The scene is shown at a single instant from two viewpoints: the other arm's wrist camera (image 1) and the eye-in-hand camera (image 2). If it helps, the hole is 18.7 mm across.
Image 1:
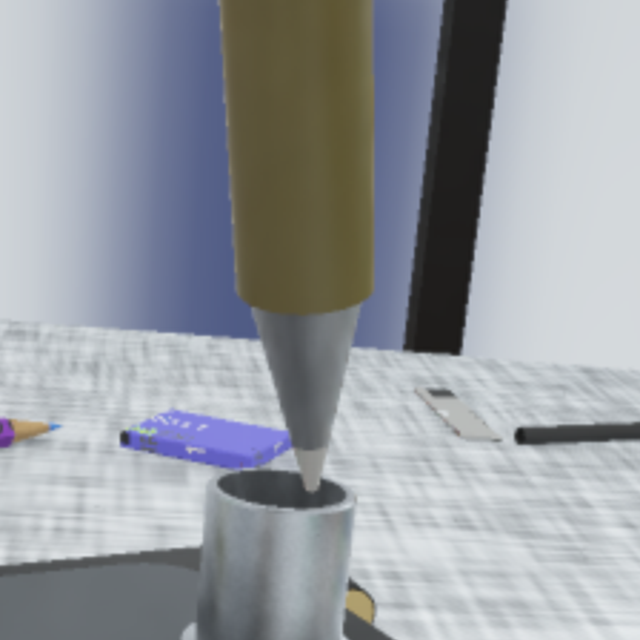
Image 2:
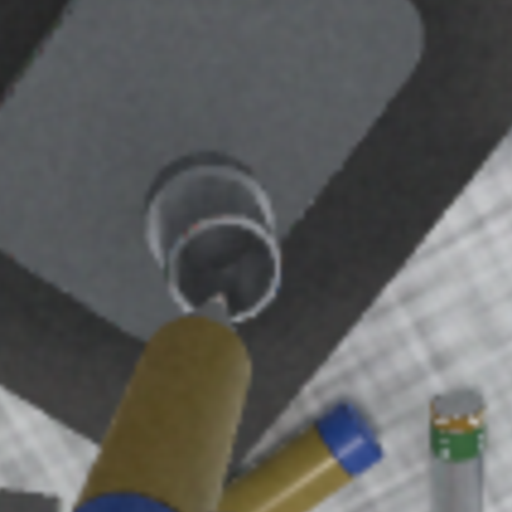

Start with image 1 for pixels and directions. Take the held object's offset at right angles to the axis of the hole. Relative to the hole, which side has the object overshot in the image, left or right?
Right

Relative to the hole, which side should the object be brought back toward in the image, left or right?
Left

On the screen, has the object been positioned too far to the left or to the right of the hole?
It has been positioned too far to the right.

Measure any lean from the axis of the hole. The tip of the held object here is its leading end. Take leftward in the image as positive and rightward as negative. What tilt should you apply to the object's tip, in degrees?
7°

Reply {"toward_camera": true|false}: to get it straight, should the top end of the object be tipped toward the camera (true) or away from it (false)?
{"toward_camera": false}

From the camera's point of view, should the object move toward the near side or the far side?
Toward the far side.

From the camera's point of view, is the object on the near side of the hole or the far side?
The near side.

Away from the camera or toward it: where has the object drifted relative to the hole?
Toward it
